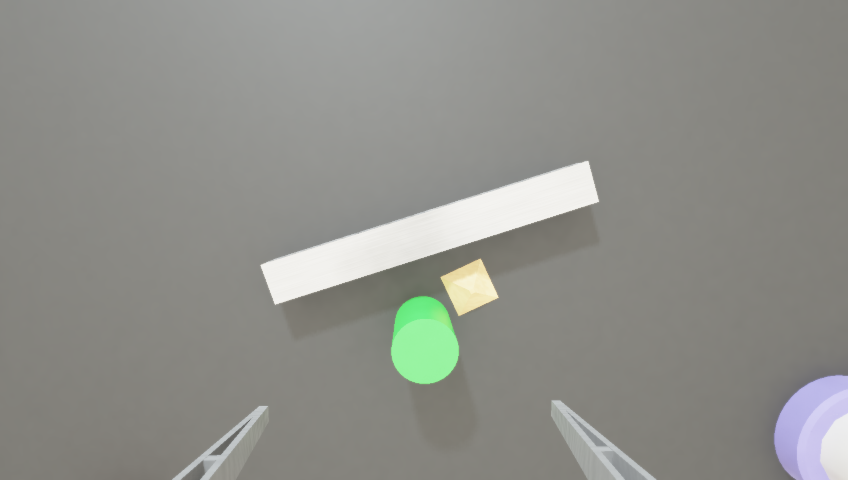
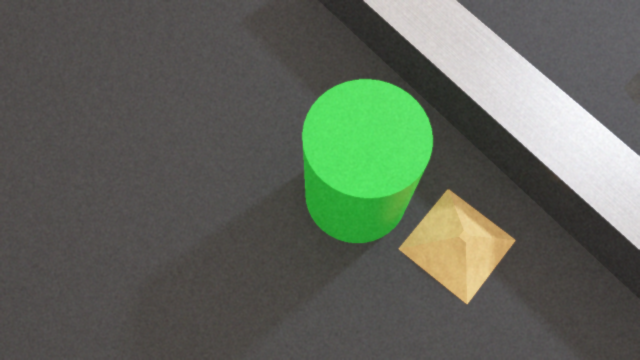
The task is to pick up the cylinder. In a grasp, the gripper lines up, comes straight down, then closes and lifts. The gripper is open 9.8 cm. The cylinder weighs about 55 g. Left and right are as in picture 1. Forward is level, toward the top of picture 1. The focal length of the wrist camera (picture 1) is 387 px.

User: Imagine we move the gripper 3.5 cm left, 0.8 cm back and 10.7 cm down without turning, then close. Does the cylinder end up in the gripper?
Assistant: No.

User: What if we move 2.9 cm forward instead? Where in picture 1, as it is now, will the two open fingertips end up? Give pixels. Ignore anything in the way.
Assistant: (265, 332) and (554, 329)

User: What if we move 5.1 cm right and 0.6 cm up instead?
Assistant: (417, 421) and (705, 415)

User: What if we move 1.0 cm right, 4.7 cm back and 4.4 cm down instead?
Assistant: (327, 456) and (534, 451)

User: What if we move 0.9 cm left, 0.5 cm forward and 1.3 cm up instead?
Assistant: (222, 421) and (537, 415)

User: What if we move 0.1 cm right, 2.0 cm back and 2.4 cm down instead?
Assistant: (294, 428) and (531, 423)

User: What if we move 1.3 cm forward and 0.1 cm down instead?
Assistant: (268, 376) and (551, 371)

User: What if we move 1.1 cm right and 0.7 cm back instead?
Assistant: (302, 432) and (582, 426)

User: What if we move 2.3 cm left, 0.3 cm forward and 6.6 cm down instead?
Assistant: (269, 338) and (461, 335)
